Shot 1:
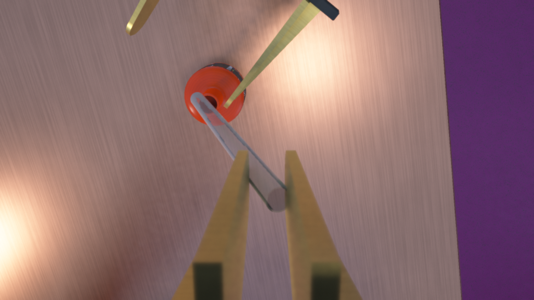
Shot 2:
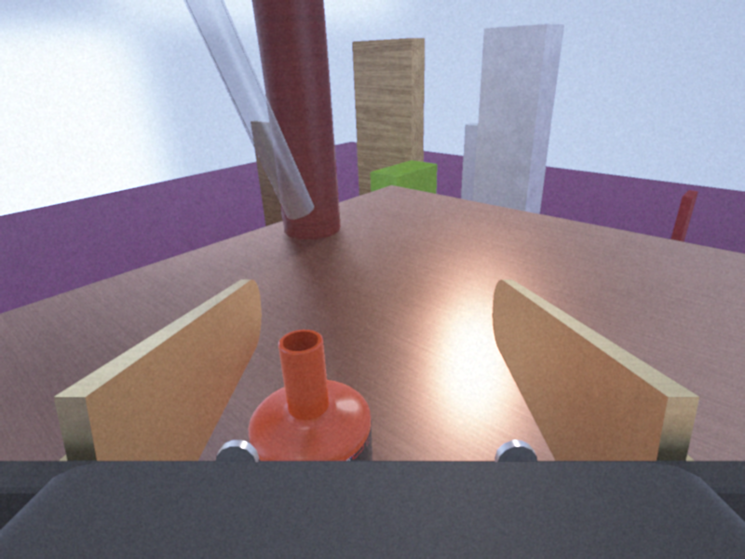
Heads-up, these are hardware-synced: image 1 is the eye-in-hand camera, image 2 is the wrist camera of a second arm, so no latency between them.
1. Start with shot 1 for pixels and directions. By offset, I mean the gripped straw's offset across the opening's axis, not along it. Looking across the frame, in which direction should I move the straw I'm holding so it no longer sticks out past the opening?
To the left.
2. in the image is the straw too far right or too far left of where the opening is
too far right
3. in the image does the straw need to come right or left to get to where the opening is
left
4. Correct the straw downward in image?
Yes
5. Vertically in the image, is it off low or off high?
High
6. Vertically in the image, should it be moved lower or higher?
Lower
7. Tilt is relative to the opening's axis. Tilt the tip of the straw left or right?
Right
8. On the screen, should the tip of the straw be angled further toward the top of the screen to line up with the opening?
No
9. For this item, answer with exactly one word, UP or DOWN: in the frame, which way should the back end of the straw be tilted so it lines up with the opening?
UP
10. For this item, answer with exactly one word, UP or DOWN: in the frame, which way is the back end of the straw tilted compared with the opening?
DOWN
